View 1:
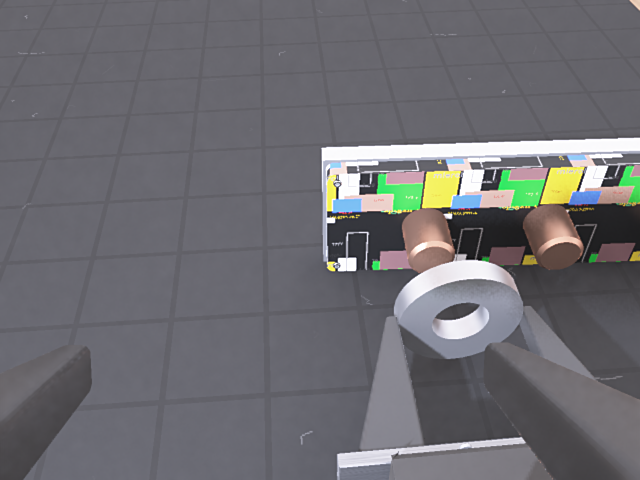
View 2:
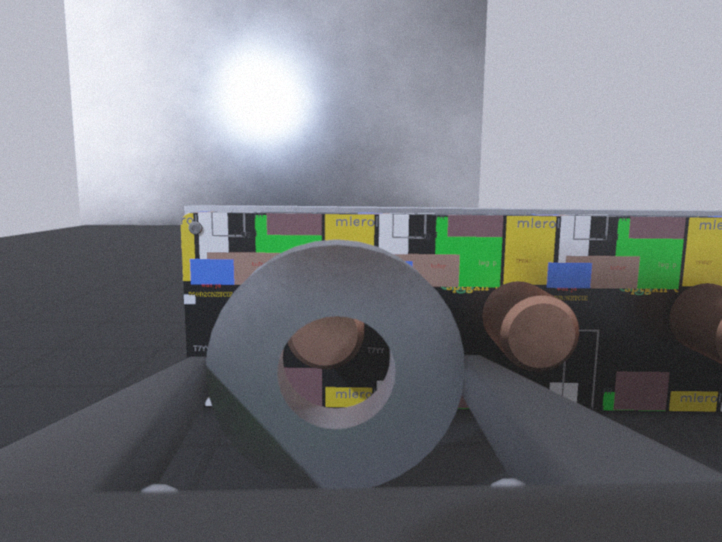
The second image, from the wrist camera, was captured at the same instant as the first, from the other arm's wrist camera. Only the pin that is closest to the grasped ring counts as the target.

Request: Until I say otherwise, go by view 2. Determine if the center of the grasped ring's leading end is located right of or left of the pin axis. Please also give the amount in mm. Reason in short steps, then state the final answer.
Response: Leading end at (336, 357), pin at (324, 333)
Gap along the axis ≈ 31.5 mm
Pushed straight on, it lands at (342, 325)
Its miss has a component of 15.4 px right
Scale that way ≈ 3.21 px/mm
Offset = 15.4 / 3.21 = 4.8 mm
=> right, 4.8 mm

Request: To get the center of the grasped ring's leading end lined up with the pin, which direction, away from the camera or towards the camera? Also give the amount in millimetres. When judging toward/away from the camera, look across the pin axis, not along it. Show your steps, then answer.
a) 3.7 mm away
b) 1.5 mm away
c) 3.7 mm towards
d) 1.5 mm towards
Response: View 2: leading end at (336, 357), pin at (324, 333)
View 1: leading end at (454, 302), pin at (432, 260)
Let g be the gap along the axis, d the offset away from view 2's camera, and s the offset to the right in view 2
s ≈ 4.8 mm
In view 2 it looks 5.0 mm out along the axis: 0.28 g + 0.96 d - 0.05 s = 5.0
In view 1 it looks 22.2 mm out along the axis: 0.73 g + 0.61 d + 0.31 s = 22.2
Solving: g = 31.5 mm, d = -3.7 mm
=> a
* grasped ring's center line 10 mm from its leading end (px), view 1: (459, 318)
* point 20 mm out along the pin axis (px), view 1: (438, 289)
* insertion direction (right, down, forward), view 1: [-0.04, -0.69, 0.72]
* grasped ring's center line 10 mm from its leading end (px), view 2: (336, 371)
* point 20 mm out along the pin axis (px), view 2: (318, 353)
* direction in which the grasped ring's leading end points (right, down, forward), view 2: [-0.04, -0.16, 0.99]
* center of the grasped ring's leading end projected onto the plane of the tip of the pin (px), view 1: (443, 256)
